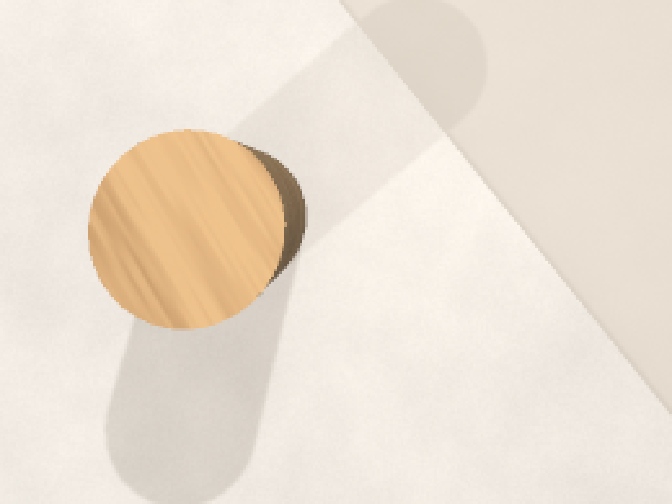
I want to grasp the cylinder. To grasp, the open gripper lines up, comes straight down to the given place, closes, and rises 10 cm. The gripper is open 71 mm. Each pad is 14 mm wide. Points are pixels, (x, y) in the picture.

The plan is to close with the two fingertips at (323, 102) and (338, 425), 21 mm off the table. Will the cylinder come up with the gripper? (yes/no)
no
